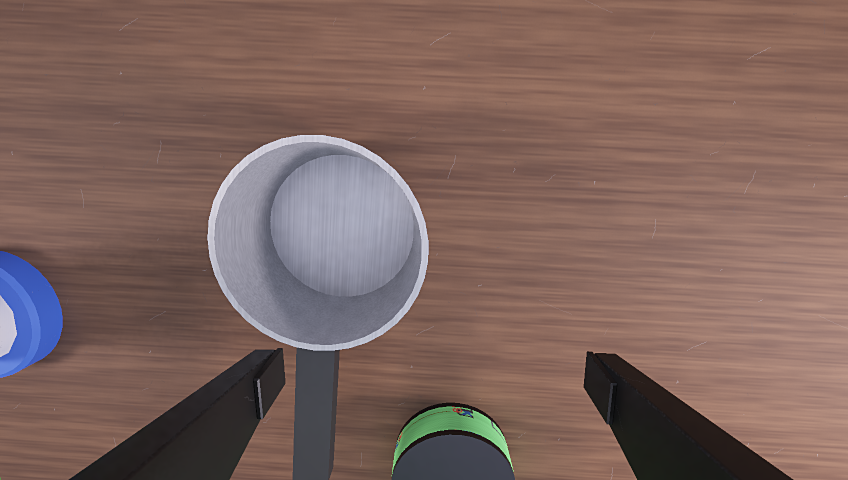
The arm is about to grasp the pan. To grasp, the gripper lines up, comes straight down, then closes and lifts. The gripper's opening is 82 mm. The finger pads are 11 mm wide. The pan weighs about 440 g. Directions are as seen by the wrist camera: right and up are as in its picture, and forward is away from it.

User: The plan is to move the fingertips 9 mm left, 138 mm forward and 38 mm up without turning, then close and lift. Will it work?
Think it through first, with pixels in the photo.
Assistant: Open fingertips: (347, 235) and (481, 235)
Their height above the table: 26 mm
Way in: clear.
The fingers overlap it by 36 mm from their tips.
Width at the pads: 6 mm
Once gripped, the pads press on it about 5° from head-on.
Weight: about 440 g
Center of mass: (333, 245), 55 mm horizontally from the middle of where it's gripped
The pads can hold that.
Answer: Yes

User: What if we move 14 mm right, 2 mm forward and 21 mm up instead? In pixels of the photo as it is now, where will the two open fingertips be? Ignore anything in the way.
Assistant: (336, 290) and (631, 292)

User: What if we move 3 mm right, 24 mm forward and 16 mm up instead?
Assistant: (319, 294) and (566, 296)

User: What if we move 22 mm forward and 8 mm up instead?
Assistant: (307, 322) and (558, 324)

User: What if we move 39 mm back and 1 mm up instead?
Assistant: (212, 422) and (670, 429)

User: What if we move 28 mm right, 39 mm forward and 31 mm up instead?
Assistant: (396, 249) and (619, 250)

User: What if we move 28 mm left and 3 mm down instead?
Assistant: (183, 375) and (481, 378)

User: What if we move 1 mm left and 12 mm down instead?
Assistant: (282, 409) and (582, 413)
